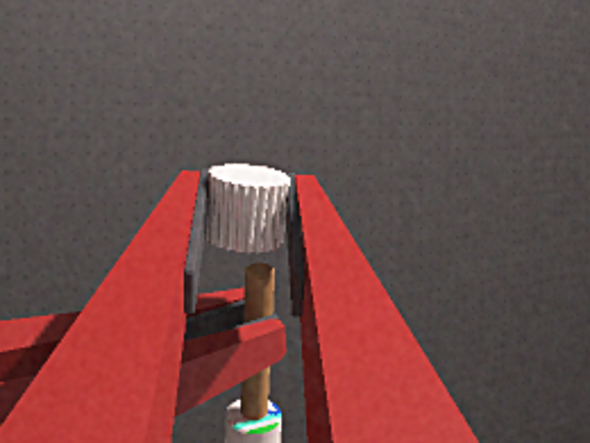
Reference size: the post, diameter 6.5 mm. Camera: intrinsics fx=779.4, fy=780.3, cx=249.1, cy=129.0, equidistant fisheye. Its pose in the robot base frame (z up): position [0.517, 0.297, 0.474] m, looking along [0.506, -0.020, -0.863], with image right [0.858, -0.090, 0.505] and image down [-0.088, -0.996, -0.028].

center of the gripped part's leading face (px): [243, 238]
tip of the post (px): [260, 268]
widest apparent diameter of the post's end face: 24 px
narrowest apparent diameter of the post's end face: 12 px
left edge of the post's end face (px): [248, 268]
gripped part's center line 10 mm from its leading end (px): [248, 193]
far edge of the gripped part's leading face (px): [243, 226]
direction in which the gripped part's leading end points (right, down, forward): [-0.11, 0.97, 0.20]
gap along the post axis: 7 mm
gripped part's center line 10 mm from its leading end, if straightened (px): [244, 195]
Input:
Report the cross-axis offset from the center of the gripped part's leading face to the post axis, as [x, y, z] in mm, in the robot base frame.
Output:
[3.3, -0.4, 1.9]
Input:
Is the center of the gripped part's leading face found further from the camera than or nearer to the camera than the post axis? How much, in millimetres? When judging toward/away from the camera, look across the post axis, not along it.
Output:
0 mm
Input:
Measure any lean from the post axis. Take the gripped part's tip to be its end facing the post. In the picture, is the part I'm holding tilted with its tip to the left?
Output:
Yes
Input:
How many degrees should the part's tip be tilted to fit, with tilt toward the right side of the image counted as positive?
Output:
4°
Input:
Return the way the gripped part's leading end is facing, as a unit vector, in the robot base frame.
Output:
[-0.07, -0.96, -0.26]
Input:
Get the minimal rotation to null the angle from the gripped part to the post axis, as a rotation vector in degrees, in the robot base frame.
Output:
[5, -2, 8]
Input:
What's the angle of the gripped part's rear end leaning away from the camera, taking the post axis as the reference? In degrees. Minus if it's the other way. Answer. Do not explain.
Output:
9
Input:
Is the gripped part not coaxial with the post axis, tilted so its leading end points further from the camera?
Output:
no
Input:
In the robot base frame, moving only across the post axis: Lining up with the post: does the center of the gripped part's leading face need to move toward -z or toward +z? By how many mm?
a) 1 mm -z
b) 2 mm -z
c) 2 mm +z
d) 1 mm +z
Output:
c
